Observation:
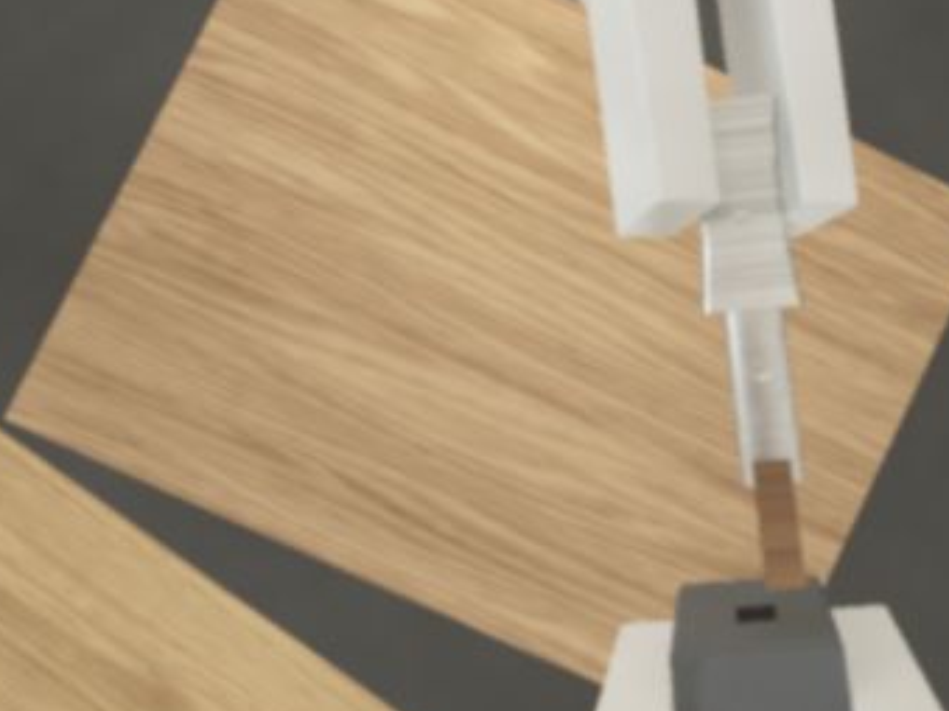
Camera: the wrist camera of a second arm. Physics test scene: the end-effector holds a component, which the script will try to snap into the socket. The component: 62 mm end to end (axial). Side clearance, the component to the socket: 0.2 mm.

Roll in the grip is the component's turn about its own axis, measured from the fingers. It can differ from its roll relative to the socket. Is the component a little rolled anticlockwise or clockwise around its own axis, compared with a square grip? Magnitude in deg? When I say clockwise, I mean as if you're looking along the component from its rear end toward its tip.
Unclear from this view: somewhere between 47 degrees clockwise and 14 degrees clockwise. A closer look or another angle would help.
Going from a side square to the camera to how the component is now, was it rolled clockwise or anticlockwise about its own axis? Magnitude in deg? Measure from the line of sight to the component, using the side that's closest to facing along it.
Can't tell exactly from this view: somewhere between 8 degrees clockwise and 25 degrees anticlockwise. A closer look or another angle would help.
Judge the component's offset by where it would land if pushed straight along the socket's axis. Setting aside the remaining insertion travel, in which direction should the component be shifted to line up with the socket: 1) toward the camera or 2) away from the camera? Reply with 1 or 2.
2
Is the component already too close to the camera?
Yes
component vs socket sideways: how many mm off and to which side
4 mm, right
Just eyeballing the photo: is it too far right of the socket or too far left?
It's too far right.
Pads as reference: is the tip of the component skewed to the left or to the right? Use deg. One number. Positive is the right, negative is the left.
+3
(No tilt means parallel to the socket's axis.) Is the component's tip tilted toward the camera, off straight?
Yes.
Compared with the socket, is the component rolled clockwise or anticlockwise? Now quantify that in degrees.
Unclear from this view: probably between 6 degrees clockwise and 28 degrees anticlockwise. A closer look or another angle would help.
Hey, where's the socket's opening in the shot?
[756, 613]
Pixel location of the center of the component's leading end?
[785, 583]
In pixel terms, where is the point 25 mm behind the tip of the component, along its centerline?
[760, 376]
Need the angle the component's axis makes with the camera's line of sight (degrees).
75 degrees
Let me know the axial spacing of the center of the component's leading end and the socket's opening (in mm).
5 mm
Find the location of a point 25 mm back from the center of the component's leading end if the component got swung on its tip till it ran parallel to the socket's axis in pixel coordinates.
[760, 377]
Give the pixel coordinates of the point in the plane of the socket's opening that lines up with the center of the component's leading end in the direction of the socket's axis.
[790, 627]
